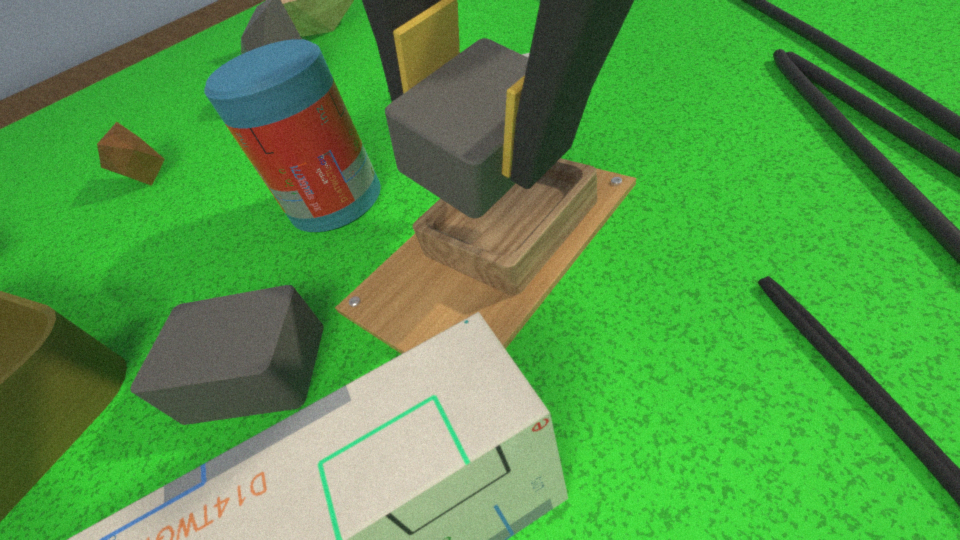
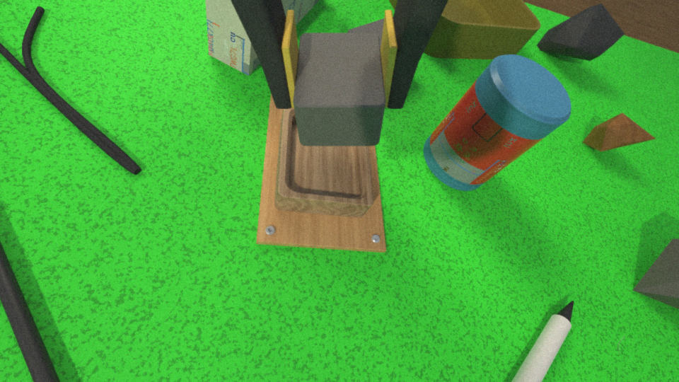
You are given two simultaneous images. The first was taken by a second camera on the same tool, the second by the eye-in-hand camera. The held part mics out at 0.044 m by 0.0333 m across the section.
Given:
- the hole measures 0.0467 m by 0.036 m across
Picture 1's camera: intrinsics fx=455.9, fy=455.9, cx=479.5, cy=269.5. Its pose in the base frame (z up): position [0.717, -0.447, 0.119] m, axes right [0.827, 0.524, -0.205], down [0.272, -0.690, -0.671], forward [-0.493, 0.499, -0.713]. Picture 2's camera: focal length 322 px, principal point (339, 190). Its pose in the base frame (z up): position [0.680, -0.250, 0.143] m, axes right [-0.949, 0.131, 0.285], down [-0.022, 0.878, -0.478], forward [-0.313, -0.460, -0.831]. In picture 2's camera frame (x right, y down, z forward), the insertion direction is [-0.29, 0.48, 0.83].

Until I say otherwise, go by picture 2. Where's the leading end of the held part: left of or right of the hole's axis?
left
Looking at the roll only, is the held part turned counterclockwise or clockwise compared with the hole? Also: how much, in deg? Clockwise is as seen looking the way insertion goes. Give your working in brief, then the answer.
Across its lower end, its midline runs from (303, 108) to (375, 108)
Matched to the hole, that would run from (303, 109) to (375, 107)
So it's rolled about 2° clockwise
Final answer: clockwise, 2°
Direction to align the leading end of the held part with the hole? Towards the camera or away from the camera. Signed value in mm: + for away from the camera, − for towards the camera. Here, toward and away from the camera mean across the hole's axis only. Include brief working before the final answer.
Picture 2: lower end at (339, 108), hole at (327, 151)
Picture 1: lower end at (479, 153), hole at (504, 196)
Let g be the gap along the axis, d the offset away from picture 2's camera, and s the offset to the right in picture 2
s ≈ -2.6 mm
In picture 2 it looks 19.6 mm out along the axis: 0.63 g + 0.78 d + 0.01 s = 19.6
In picture 1 it looks 14.8 mm out along the axis: 0.79 g - 0.28 d + 0.54 s = 14.8
Solving: g = 22.9 mm, d = 6.7 mm
Final answer: -6.7
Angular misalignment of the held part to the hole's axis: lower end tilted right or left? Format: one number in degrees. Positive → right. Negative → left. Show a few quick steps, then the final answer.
Lower end at (339, 108)
20 mm back along its center line: (339, 71)
If it were straight, that would be at (353, 73)
The difference has a component of 14.3 px left
At about 2.54 px/mm, that's 14.3 / 2.54 = 5.6 mm
Its rear end leans asin(5.6 / 20) = 16° that way, so its lower end points right
Final answer: 16
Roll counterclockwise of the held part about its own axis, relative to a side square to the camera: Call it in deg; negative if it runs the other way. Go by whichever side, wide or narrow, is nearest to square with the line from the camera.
0
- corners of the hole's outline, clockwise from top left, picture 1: (426, 222), (502, 151), (581, 171), (506, 254)
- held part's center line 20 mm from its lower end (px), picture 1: (479, 100)
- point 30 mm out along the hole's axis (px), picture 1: (488, 121)
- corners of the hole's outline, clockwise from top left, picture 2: (293, 109), (358, 121), (364, 196), (289, 187)
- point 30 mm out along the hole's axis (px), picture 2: (345, 109)
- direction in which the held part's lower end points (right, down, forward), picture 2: [0.00, 0.52, 0.85]
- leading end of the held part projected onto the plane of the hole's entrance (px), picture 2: (326, 139)
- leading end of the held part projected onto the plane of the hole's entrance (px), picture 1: (493, 208)
